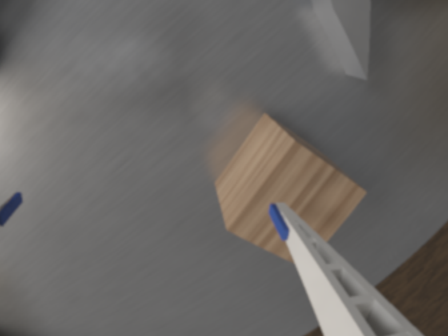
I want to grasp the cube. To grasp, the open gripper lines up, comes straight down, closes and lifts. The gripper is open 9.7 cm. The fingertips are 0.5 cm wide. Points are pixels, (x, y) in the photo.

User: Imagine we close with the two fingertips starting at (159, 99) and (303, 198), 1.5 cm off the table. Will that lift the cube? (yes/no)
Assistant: no
